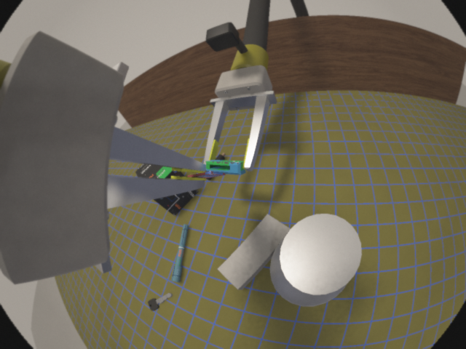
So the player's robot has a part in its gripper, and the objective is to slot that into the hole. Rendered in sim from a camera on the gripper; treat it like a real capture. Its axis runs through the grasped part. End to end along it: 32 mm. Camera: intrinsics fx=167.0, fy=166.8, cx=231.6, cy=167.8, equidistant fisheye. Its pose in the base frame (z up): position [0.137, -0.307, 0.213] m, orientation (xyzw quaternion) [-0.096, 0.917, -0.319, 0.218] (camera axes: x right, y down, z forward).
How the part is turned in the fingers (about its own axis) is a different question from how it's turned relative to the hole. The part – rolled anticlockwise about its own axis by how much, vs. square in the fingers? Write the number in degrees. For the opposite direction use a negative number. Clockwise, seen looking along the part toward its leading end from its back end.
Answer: 12.6
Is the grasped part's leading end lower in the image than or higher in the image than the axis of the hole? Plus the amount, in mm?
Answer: 7.4 mm lower
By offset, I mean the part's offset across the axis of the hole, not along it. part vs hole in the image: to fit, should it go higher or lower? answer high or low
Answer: high
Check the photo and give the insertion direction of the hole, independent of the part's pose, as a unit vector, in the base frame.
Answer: [0.00, -0.74, -0.67]
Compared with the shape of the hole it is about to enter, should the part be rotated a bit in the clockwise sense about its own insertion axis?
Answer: Yes
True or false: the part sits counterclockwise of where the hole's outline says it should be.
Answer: True.
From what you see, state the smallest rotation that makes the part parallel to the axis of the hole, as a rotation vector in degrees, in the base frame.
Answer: [-13, 6, -6]
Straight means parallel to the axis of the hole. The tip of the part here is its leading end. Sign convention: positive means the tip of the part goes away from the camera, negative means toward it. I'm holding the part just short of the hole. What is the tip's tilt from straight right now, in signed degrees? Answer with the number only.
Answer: 11.9
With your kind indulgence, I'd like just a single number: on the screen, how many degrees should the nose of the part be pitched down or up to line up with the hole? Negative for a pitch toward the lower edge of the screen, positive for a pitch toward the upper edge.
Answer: +10.4°
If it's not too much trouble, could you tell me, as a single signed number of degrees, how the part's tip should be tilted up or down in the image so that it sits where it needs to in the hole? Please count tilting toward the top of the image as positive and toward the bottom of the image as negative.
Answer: +10.4°
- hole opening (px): (219, 167)
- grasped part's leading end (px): (214, 175)
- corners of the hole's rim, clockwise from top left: (209, 164), (230, 165), (230, 169), (209, 168)
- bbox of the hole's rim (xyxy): [209, 164, 230, 169]
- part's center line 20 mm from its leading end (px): (205, 175)
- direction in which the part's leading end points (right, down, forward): [0.33, 0.08, 0.94]
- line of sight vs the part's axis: 25.3°
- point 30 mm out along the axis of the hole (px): (202, 171)
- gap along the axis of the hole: 12.8 mm
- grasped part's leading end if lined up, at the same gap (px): (213, 168)
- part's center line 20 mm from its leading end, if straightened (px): (202, 180)
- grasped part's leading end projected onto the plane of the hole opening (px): (221, 173)
